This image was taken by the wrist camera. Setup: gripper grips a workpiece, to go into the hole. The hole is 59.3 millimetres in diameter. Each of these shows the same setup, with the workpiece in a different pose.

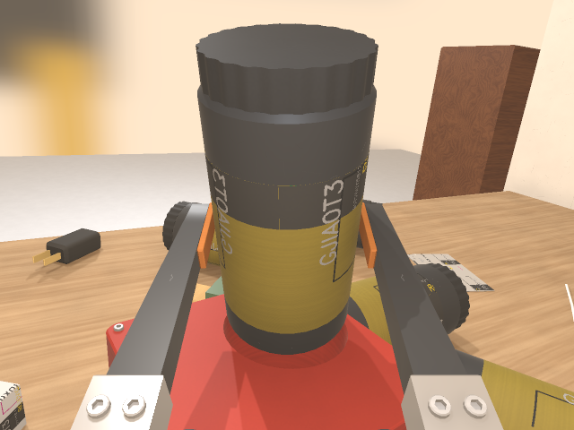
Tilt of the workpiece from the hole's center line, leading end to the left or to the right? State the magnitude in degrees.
3.4° right
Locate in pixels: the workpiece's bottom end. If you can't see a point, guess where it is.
(286, 304)
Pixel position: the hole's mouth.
(285, 325)

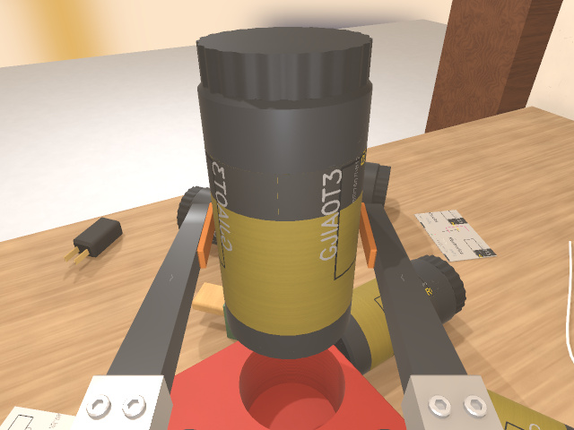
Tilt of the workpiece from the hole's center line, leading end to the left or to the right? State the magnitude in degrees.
0.6° right
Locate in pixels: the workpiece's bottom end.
(288, 311)
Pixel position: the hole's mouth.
(292, 379)

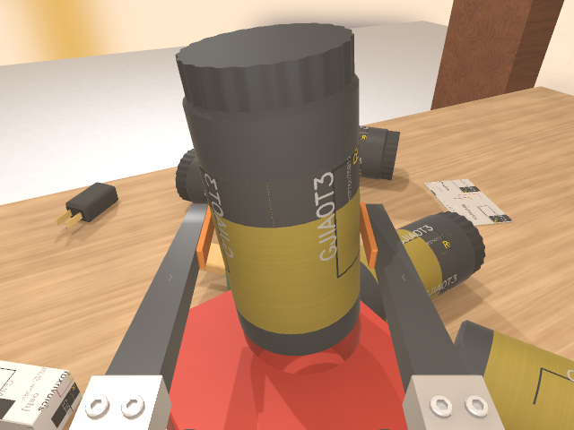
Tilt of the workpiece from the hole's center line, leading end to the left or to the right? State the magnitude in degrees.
6.1° right
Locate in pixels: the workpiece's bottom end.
(299, 306)
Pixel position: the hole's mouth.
(302, 321)

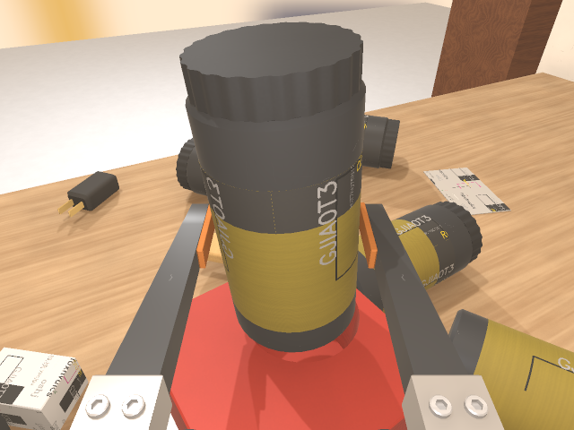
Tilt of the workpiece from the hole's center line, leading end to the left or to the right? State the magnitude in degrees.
4.2° right
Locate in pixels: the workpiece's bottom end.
(295, 301)
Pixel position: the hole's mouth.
(301, 311)

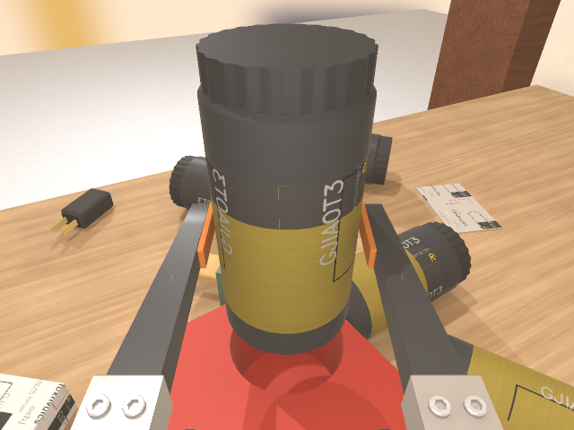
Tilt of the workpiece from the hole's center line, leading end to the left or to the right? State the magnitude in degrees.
0.0°
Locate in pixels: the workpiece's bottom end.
(286, 304)
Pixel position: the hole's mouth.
(286, 340)

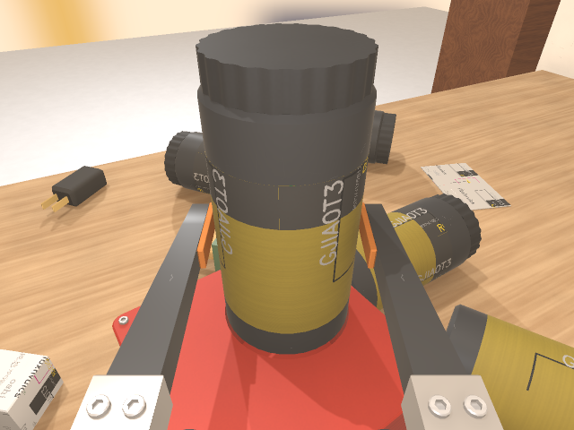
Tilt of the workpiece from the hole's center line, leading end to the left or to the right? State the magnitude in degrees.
0.0°
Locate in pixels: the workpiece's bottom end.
(286, 304)
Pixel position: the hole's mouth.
(287, 305)

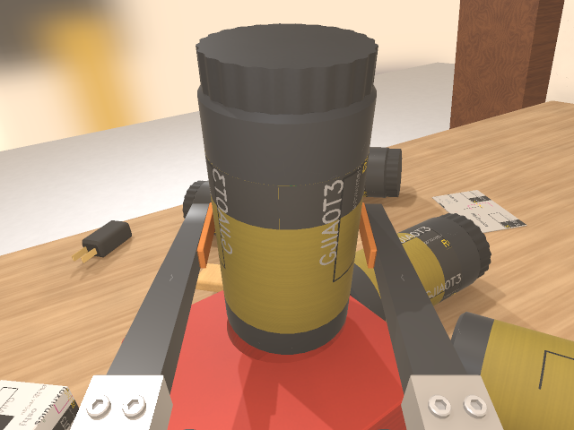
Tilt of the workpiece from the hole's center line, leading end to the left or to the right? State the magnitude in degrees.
5.2° left
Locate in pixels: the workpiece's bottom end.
(287, 304)
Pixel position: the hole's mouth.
(286, 315)

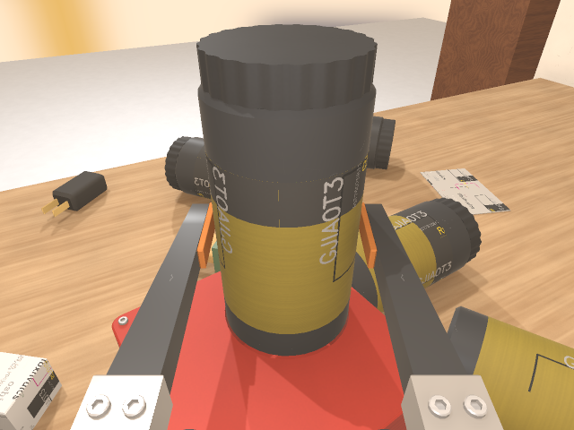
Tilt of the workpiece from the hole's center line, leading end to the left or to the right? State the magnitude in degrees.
0.0°
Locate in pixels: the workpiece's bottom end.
(287, 306)
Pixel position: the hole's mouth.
(287, 305)
